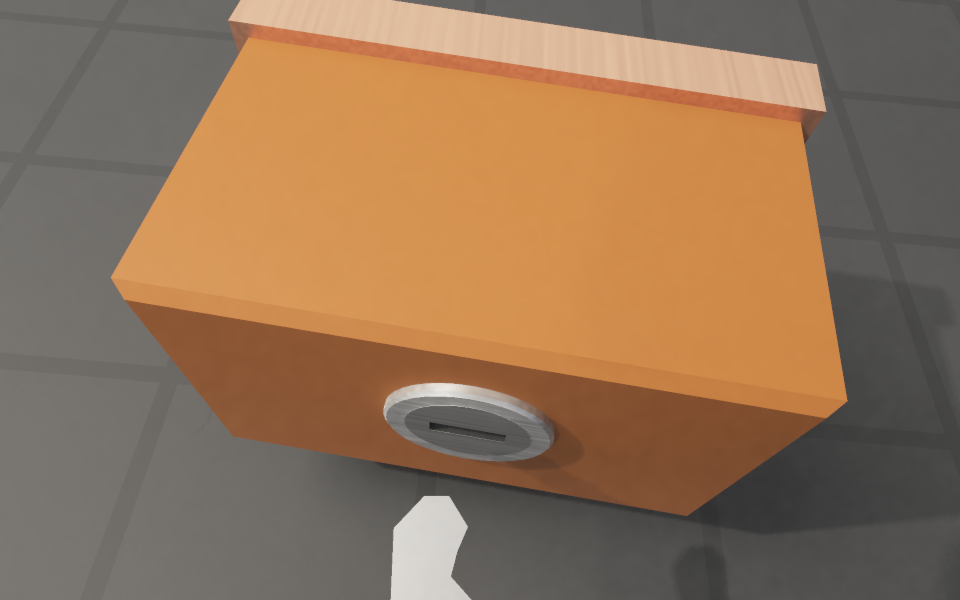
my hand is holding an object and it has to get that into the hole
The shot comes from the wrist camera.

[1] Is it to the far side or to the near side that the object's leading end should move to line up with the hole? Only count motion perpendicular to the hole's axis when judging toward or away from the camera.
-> Far side
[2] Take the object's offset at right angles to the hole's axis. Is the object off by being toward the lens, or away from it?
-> Toward the lens, 2.2 mm.
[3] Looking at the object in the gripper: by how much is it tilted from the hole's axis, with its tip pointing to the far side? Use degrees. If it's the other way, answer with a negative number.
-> 1
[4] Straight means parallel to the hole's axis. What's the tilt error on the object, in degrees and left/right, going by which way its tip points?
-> 11° left
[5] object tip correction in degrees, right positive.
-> 11
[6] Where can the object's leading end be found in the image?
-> (436, 498)
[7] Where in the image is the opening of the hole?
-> (467, 432)
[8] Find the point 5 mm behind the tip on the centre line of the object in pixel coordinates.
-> (436, 551)
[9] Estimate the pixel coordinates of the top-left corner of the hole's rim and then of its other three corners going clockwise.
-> (429, 421), (506, 434), (504, 442), (429, 429)
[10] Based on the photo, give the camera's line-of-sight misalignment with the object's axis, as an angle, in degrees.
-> 75°
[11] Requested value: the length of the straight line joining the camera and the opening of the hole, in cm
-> 7.1 cm
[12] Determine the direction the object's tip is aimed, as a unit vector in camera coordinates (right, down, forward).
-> [-0.03, -0.84, 0.54]
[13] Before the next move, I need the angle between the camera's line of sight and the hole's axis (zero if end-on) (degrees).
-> 70°
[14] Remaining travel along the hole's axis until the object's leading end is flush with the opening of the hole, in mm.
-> 8.3 mm
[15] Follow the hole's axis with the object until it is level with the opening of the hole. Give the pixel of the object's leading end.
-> (451, 421)
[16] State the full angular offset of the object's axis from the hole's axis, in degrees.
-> 11°
